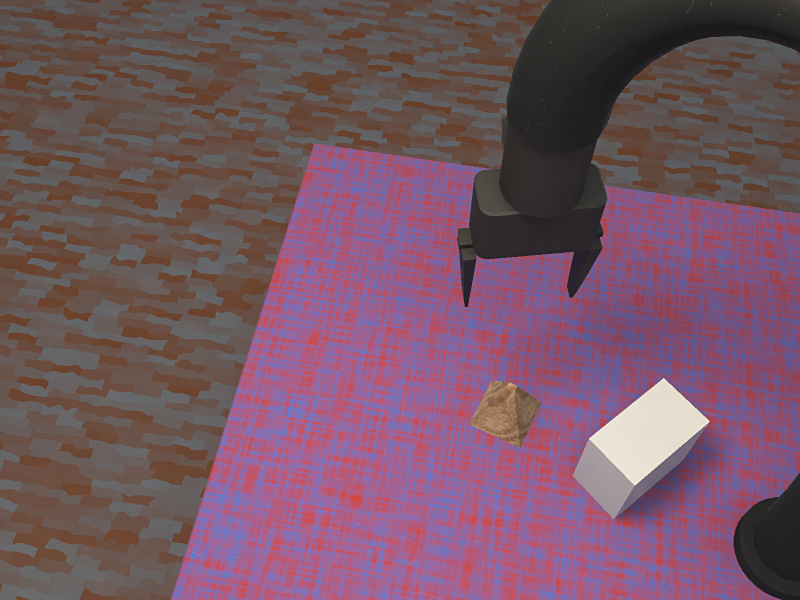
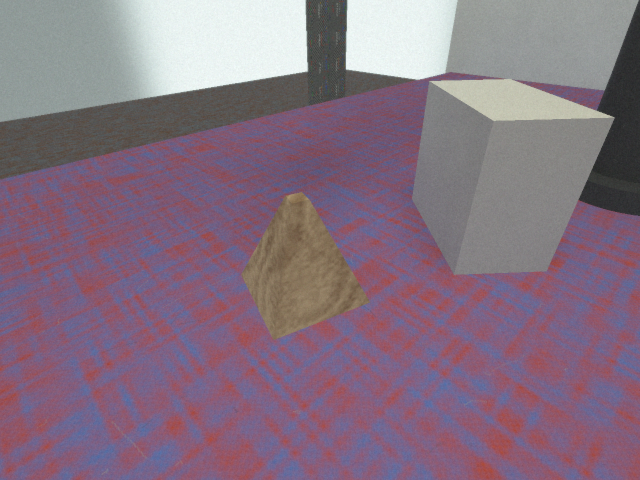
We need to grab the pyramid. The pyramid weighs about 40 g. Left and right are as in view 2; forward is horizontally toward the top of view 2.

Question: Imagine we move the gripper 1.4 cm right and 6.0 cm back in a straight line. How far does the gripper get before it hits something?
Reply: All the way
